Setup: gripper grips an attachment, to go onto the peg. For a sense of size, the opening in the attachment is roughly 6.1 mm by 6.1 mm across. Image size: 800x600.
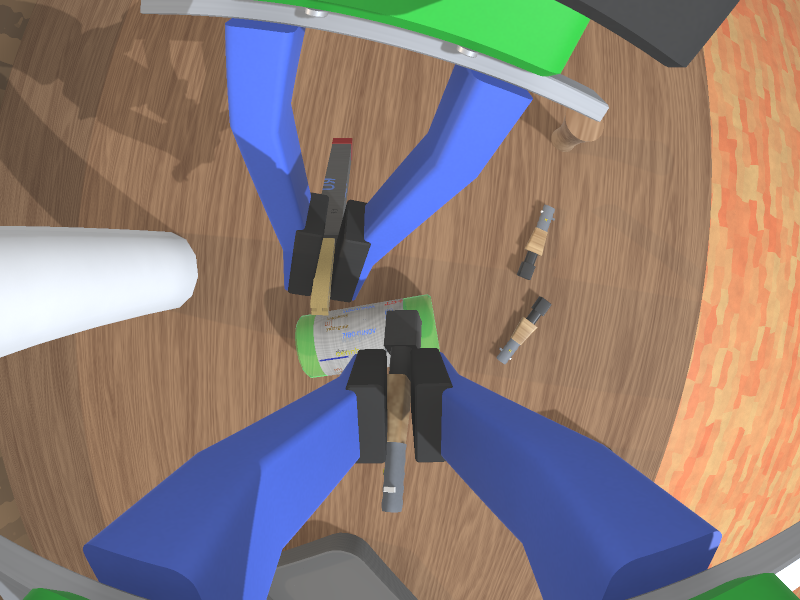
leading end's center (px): (404,316)
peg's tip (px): (319,309)
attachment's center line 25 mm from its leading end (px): (399,391)
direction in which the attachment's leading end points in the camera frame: [0.06, -0.90, 0.43]
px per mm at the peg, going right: 3.0
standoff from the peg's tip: 2.6 mm
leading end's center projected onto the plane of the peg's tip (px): (404,310)
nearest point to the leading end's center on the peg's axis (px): (318,315)
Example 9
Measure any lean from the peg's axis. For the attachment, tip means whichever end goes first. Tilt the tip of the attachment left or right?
Left
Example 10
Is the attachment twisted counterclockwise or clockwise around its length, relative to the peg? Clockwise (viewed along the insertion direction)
counterclockwise
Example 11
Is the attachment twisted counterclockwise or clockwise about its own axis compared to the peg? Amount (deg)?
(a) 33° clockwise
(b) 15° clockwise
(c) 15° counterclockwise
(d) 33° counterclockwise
c
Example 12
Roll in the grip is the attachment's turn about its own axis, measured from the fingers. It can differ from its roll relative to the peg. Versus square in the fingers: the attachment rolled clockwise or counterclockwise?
counterclockwise
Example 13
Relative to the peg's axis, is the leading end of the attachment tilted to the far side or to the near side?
near side
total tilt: 17°
